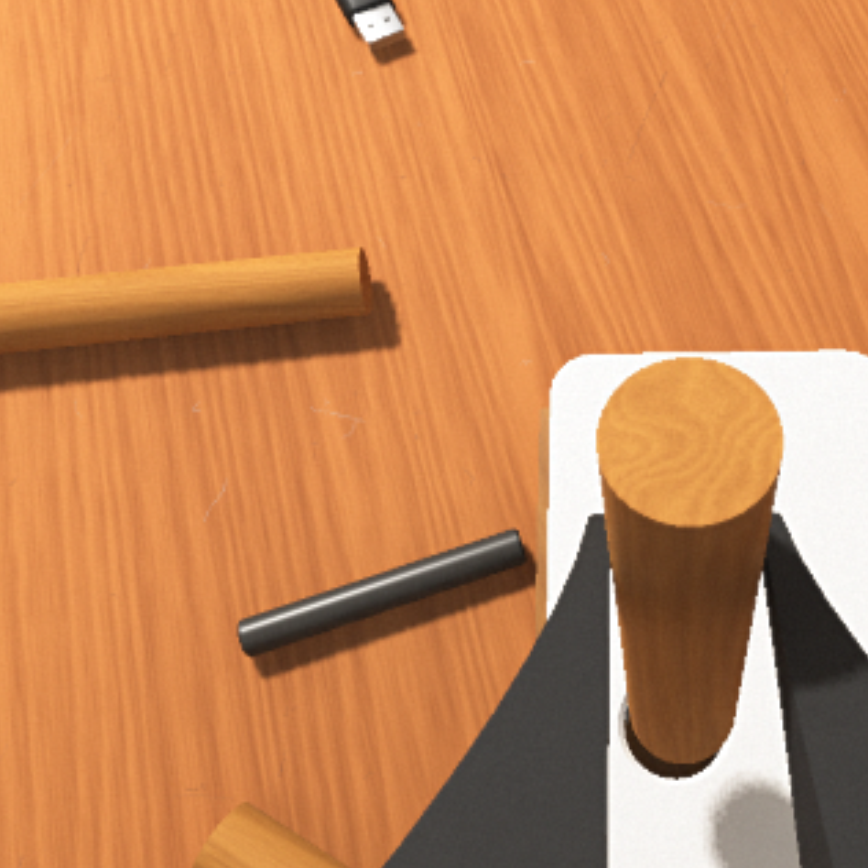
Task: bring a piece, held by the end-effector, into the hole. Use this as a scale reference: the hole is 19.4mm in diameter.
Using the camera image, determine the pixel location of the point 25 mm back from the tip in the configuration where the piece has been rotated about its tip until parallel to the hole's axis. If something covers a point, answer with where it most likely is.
(690, 681)
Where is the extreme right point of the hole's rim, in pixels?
(726, 723)
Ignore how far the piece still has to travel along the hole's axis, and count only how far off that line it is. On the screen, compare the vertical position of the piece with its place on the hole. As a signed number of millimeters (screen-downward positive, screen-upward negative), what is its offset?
+0.9 mm
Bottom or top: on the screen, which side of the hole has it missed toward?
bottom
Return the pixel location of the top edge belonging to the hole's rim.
(675, 670)
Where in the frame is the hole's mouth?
(675, 723)
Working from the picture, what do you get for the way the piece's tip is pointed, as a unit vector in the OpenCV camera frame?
[0.00, 0.55, 0.84]
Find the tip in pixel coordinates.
(682, 708)
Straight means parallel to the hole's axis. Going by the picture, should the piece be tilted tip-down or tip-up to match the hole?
tip-up
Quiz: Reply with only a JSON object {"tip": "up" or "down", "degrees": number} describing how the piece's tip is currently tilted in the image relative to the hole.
{"tip": "down", "degrees": 5}
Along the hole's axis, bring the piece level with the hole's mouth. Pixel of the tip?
(676, 728)
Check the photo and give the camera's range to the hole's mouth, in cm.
22.9 cm
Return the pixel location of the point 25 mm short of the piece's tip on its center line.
(683, 665)
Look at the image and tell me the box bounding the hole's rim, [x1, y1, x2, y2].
[624, 670, 726, 778]
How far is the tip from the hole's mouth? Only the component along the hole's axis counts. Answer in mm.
Can't tell exactly from nearly end-on: roughly 18 to 42 mm. A side view would help.
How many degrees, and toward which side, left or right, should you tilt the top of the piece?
2 degrees, right
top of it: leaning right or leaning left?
left
